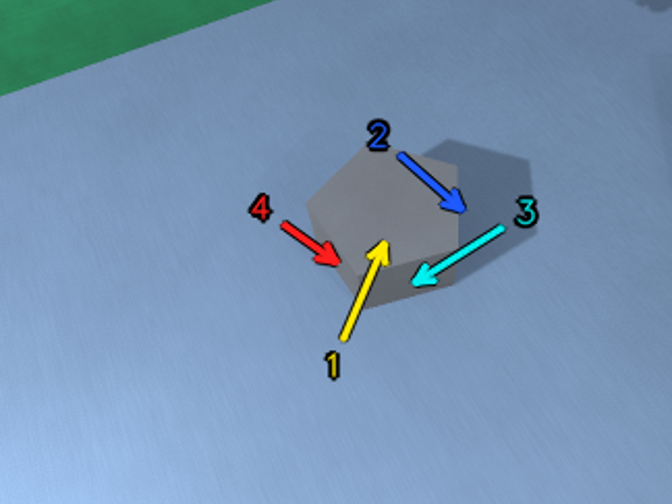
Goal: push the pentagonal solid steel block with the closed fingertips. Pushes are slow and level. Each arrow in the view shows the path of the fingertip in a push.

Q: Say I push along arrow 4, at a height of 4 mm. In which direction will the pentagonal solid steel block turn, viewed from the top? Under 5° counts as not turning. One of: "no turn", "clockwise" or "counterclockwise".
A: counterclockwise
